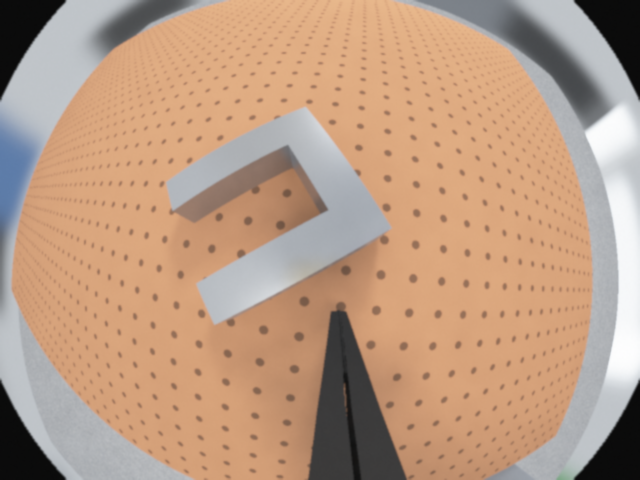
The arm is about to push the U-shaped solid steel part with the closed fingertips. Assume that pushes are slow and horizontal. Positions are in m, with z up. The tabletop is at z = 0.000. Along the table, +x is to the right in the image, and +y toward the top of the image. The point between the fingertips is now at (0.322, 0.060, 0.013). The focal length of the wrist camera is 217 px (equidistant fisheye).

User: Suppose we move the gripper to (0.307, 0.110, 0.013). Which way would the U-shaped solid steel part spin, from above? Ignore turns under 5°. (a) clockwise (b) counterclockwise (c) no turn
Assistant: b

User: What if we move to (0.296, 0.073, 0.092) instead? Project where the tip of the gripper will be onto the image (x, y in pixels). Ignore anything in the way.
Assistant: (231, 306)
